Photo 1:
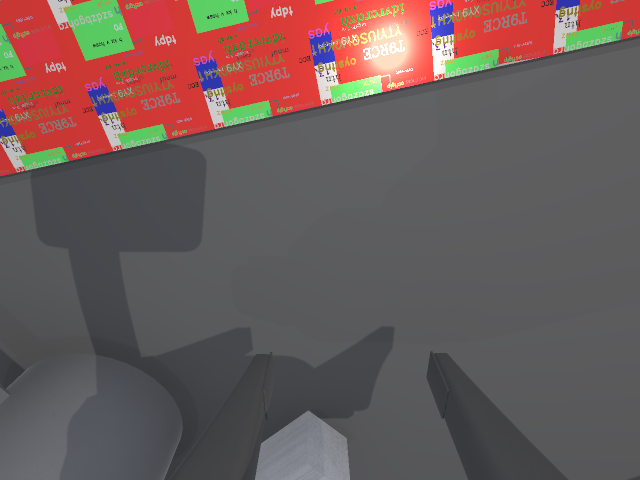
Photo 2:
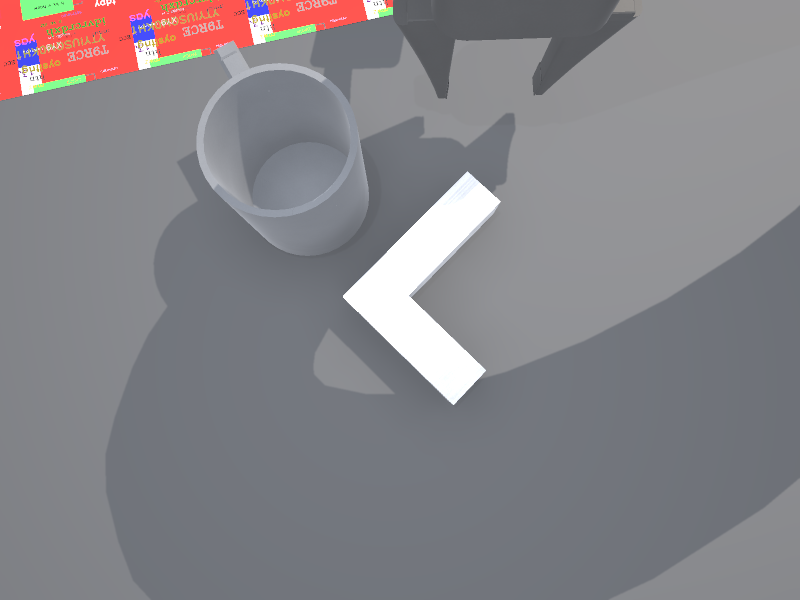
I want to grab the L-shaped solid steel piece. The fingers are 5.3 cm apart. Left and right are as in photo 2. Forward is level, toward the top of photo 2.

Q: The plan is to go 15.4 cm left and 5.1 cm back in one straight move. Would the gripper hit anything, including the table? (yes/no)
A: yes
